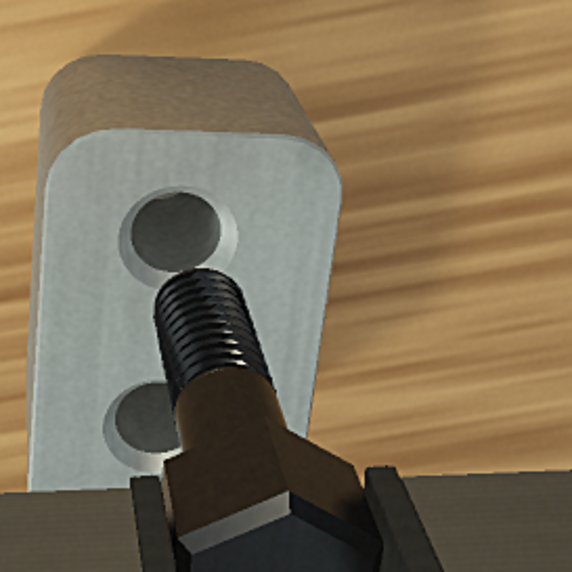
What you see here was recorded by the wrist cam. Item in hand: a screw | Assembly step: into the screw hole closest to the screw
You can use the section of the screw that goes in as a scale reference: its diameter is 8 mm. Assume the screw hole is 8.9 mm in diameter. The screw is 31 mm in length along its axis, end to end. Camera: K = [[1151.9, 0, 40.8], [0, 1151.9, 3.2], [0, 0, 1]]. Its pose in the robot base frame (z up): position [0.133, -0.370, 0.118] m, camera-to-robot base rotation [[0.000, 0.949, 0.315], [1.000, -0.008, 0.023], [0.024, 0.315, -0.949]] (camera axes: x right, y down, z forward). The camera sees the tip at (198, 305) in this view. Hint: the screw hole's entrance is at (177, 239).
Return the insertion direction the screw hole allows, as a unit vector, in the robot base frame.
[0.00, 0.00, -1.00]

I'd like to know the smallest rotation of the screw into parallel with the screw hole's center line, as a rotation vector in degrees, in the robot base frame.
[0, 0, 0]

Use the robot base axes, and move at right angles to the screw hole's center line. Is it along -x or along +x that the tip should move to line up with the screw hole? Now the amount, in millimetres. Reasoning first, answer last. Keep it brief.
Move right ≈ -0.2 mm, along [-0.27, 0.96, 0.00]
Move to the far side ≈ 1.2 mm, along [0.96, 0.27, 0.00]
x: -0.2 × -0.27 + 1.2 × 0.96 = 1.2 mm
=> +x, 1.2 mm

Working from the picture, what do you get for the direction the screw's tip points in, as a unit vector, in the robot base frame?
[0.00, 0.00, -1.00]

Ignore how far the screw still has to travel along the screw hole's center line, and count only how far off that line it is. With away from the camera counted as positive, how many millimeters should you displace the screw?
1.2 mm

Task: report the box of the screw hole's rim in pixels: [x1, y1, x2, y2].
[132, 198, 223, 279]

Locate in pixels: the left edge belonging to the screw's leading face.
(154, 316)

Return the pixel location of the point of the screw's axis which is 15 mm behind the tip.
(229, 421)

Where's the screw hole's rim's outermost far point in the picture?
(188, 278)

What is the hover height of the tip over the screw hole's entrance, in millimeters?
13.1 mm

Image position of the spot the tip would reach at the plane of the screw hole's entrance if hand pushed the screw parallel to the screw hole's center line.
(177, 229)

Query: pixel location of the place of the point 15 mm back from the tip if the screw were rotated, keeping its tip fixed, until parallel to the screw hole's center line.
(229, 421)
